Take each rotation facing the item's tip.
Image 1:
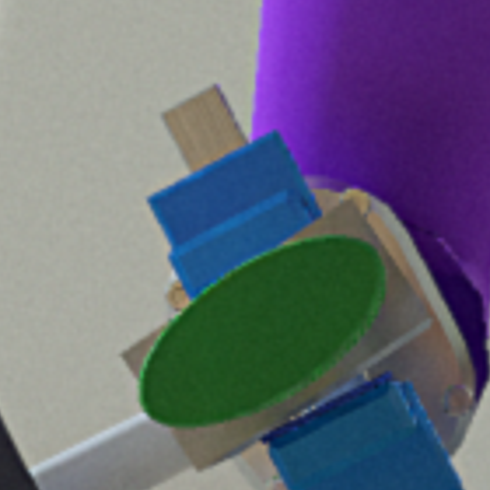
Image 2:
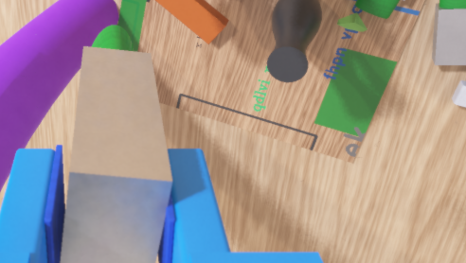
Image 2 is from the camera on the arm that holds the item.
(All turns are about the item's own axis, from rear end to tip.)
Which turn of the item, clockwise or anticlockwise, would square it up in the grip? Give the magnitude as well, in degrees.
7° clockwise

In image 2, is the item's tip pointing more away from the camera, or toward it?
Away

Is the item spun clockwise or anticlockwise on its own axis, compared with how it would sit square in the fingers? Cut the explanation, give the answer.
Anticlockwise
